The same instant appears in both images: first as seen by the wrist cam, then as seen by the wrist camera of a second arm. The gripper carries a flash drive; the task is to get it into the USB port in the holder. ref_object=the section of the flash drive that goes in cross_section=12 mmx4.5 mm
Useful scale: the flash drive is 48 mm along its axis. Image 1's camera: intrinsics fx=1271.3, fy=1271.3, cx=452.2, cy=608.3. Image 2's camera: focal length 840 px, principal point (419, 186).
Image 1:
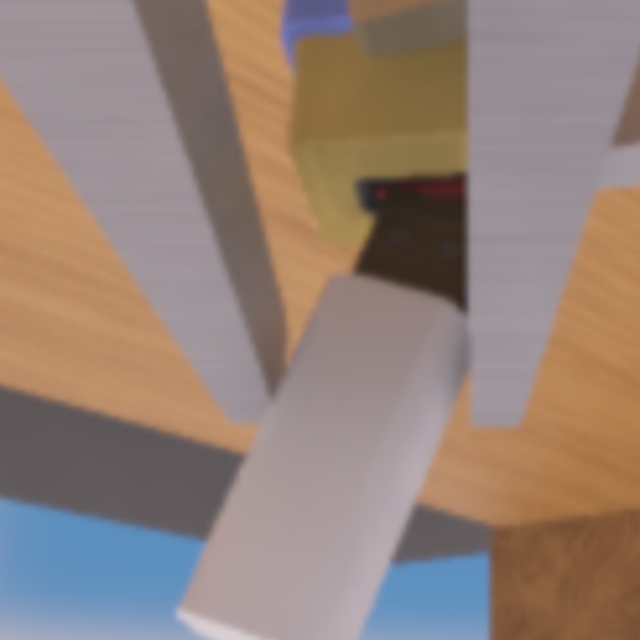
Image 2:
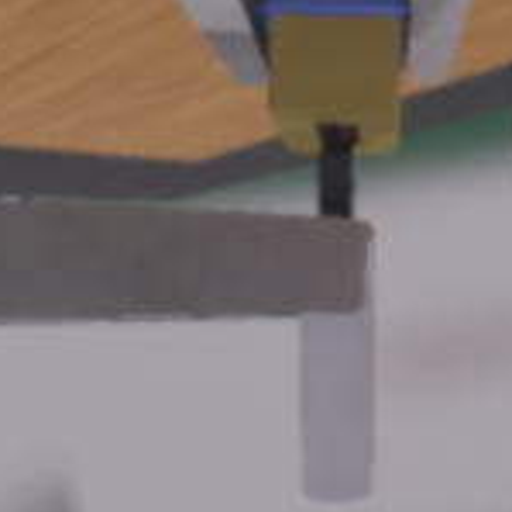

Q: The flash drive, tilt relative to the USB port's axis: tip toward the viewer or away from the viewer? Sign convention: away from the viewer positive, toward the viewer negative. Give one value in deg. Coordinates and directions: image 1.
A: -3
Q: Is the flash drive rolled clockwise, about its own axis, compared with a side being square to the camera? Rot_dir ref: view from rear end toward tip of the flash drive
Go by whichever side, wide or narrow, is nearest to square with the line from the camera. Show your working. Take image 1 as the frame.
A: Across its tip, its midline runs from (393, 195) to (504, 224)
Square to the camera, that would run from (393, 184) to (502, 235)
So it's rolled about 21° anticlockwise
Final answer: No
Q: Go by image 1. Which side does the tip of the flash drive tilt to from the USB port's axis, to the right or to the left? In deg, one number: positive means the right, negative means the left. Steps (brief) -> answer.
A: Tip at (448, 210)
30 mm back along its center line: (334, 472)
If it were straight, that would be at (440, 485)
The difference has a component of 107.3 px to the left
At about 10.65 px/mm, that's 107.3 / 10.65 = 10.1 mm
Its rear end leans asin(10.1 / 30) = 20° that way, so its tip points to the right
Final answer: +20
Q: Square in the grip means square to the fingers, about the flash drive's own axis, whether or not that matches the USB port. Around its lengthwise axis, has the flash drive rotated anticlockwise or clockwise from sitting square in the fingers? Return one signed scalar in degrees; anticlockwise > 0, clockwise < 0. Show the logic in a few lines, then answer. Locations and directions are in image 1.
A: Across its tip, its midline runs from (393, 195) to (504, 224)
Square in the fingers, that would run from (392, 191) to (504, 228)
So it's rolled about 7° anticlockwise
Final answer: +7
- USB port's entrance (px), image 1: (423, 193)
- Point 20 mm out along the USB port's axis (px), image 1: (417, 370)
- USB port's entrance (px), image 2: (338, 135)
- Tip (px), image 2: (337, 146)
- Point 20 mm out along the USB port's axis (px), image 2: (336, 278)
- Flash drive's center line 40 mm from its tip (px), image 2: (339, 420)
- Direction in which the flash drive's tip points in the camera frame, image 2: [0.01, -0.98, -0.17]
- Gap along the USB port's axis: 2.1 mm
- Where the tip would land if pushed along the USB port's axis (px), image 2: (337, 131)
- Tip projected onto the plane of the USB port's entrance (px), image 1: (448, 192)
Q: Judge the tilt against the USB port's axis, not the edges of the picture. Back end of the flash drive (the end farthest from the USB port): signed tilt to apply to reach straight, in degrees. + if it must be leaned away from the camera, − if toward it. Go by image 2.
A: -20°
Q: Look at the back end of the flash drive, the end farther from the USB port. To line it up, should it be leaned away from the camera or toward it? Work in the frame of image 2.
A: Toward it
